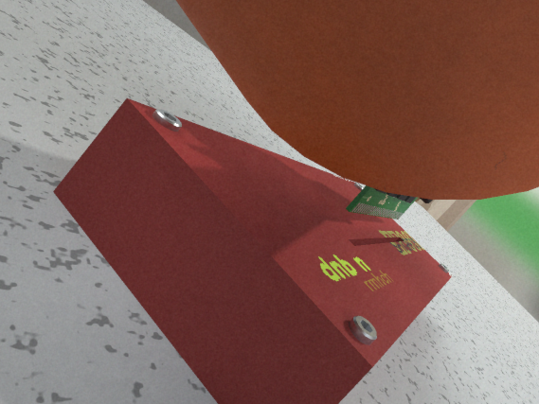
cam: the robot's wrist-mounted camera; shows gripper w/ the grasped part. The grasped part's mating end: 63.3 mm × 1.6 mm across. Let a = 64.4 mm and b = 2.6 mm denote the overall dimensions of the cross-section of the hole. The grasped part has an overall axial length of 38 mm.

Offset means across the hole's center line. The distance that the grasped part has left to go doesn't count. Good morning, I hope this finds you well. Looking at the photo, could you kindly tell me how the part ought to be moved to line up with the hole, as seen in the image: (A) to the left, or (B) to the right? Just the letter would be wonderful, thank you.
B

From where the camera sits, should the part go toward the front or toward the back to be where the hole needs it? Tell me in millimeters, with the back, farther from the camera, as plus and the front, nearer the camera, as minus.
-6.5 mm
